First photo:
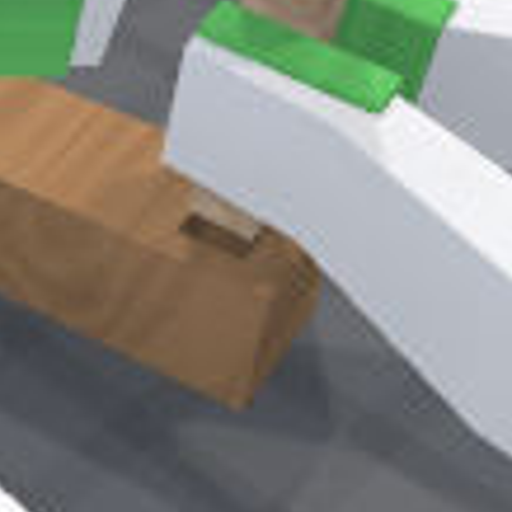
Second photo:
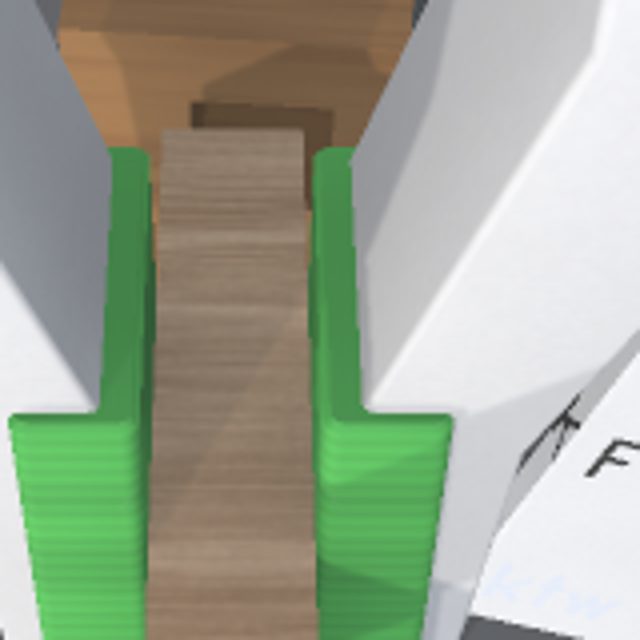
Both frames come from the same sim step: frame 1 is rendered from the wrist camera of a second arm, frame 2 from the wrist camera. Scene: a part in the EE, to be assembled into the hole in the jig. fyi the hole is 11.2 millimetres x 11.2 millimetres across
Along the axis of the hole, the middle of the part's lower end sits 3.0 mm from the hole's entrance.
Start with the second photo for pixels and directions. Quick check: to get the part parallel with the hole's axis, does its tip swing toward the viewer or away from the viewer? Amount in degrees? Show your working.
Tip at [232, 183]
30 mm back along its center line: [232, 474]
If it were straight, that would be at [195, 495]
The difference has a component of 22.8 px toward the viewer
At about 8.0 px/mm, that's 22.8 / 8.0 = 2.8 mm
Its back end leans asin(2.8 / 30) = 5° that way, so its tip points away from the viewer
Answer: 5 degrees toward

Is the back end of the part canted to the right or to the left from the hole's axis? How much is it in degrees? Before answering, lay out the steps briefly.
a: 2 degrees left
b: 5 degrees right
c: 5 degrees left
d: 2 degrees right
Tip at [232, 183]
30 mm back along its center line: [232, 474]
If it were straight, that would be at [195, 495]
The difference has a component of 33.5 px to the right
At about 14.14 px/mm, that's 33.5 / 14.14 = 2.4 mm
Its back end leans asin(2.4 / 30) = 5° that way, so its tip points to the left
Answer: b

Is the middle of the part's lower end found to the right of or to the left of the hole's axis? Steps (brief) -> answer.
Tip at [232, 183], hole at [261, 157]
Gap along the axis ≈ 3.0 mm
Pushed straight in, it lands at [235, 154]
Its miss has a component of 25.6 px to the left
Scale that way ≈ 12.54 px/mm
Offset = 25.6 / 12.54 = 2.0 mm
Answer: Left
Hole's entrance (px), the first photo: [226, 225]
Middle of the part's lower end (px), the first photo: [236, 204]
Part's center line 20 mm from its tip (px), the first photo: [261, 111]
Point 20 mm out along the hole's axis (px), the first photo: [245, 123]
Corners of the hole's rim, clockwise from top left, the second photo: [190, 100], [334, 109], [328, 211], [193, 202]
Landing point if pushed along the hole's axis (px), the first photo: [233, 218]

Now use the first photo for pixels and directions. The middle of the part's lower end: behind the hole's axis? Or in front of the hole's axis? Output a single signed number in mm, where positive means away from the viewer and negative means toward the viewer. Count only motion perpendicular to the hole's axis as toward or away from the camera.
1.9
